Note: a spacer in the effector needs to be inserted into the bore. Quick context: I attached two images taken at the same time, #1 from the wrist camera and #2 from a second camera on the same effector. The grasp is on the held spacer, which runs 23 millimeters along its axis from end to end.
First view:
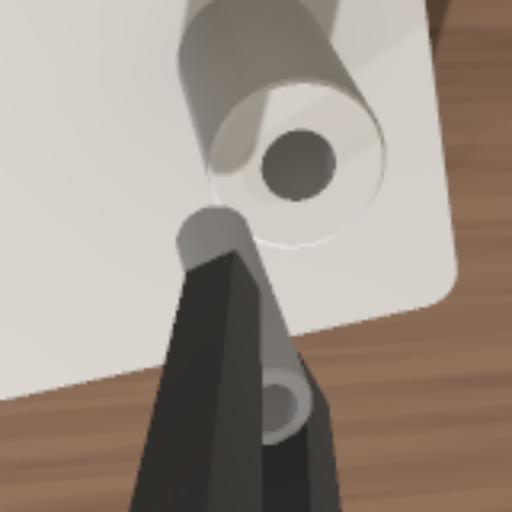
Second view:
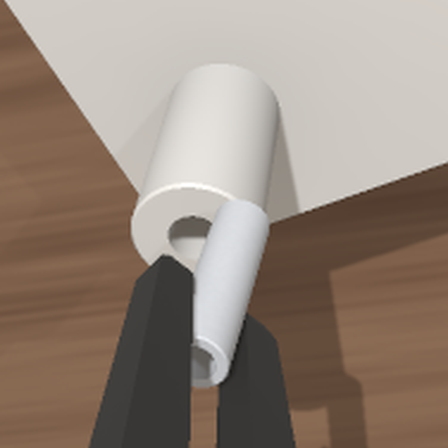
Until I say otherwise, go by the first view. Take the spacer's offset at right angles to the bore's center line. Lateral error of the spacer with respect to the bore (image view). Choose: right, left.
Left
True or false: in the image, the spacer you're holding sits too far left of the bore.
True
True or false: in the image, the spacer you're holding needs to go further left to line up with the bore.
False
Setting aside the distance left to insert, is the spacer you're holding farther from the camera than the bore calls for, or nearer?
Farther
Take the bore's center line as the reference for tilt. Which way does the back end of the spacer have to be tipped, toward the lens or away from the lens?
Toward the lens
